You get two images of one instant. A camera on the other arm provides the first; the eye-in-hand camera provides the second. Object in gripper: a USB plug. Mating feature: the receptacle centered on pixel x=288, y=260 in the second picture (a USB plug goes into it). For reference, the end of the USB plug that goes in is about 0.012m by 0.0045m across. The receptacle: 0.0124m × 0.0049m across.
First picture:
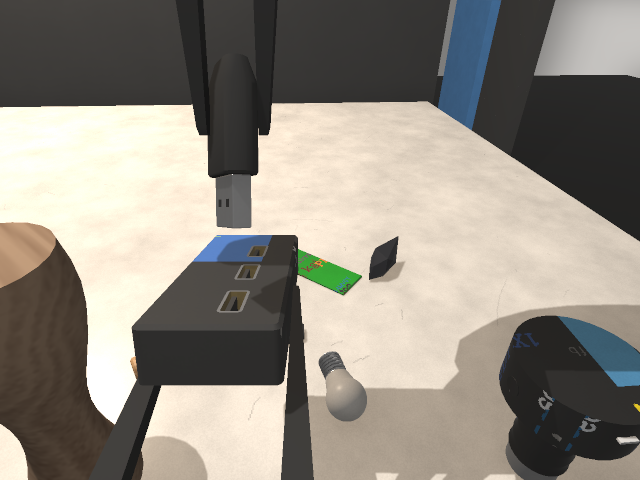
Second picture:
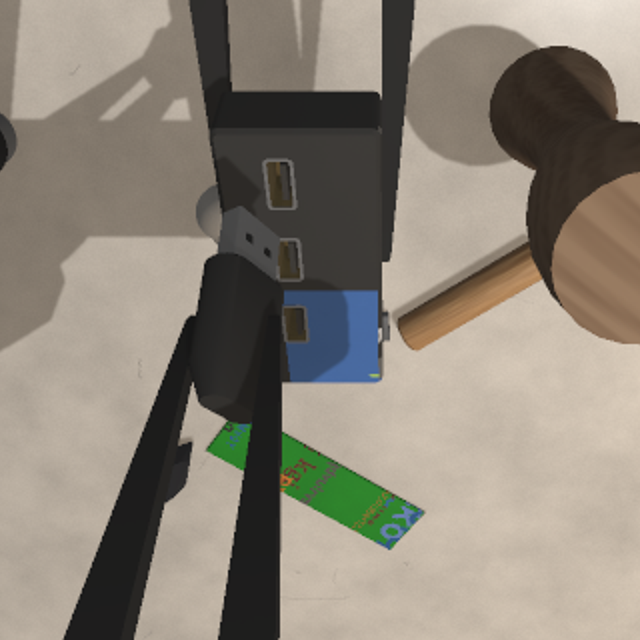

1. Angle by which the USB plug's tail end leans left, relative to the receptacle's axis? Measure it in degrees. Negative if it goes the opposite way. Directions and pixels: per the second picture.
-3
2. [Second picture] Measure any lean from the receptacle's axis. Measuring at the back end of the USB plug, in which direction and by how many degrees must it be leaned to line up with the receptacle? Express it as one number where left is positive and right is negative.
+3°
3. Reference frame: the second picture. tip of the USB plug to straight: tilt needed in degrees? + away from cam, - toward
+11°
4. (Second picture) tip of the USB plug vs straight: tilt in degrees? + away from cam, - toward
-11°
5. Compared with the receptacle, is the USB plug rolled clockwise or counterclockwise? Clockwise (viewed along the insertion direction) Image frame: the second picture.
counterclockwise
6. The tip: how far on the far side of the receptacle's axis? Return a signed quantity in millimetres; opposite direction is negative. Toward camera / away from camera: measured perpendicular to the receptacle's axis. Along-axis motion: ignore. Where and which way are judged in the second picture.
-28.6
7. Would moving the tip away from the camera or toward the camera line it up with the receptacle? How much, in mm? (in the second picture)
away, 28.6 mm
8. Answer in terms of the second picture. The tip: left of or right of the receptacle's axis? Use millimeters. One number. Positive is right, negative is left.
-8.6
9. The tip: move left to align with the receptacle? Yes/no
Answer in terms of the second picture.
no
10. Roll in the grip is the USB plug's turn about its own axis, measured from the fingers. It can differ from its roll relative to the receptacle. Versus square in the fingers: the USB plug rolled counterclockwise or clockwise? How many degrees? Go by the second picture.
counterclockwise, 32°
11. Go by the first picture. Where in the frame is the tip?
(233, 227)
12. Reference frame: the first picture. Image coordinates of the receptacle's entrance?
(248, 271)
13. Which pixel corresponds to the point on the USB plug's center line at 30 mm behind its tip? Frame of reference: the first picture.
(231, 97)
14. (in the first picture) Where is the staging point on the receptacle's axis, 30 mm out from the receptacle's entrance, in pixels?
(243, 178)
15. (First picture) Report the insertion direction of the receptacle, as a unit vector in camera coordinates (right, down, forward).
[0.00, 0.97, 0.26]
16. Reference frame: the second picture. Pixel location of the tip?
(252, 225)
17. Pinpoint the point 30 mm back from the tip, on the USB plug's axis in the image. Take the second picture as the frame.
(234, 365)
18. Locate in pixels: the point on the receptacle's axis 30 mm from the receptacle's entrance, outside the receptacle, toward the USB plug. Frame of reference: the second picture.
(274, 358)
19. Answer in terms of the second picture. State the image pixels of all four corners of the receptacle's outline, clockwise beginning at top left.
(275, 240), (296, 240), (300, 279), (280, 279)
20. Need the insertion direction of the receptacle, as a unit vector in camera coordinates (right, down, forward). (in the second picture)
[-0.01, -0.65, 0.76]
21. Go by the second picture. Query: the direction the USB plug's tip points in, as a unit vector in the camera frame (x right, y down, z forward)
[-0.01, -0.79, 0.61]
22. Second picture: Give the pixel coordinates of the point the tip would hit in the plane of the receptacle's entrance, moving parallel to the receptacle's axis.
(265, 157)
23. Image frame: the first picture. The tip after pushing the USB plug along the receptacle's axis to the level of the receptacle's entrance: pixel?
(238, 313)
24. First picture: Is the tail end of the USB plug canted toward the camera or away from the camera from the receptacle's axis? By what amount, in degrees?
away, 11°
